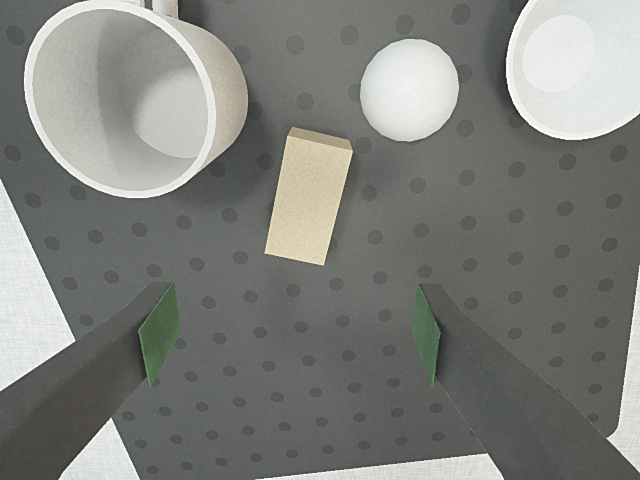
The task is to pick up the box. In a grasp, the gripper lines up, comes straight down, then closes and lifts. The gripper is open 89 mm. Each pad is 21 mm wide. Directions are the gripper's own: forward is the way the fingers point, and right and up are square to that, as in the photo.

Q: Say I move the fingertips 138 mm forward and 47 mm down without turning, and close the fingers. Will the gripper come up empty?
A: Yes

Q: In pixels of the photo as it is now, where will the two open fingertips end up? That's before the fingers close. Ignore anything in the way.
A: [247, 263] and [370, 263]

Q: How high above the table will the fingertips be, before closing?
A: 7 mm
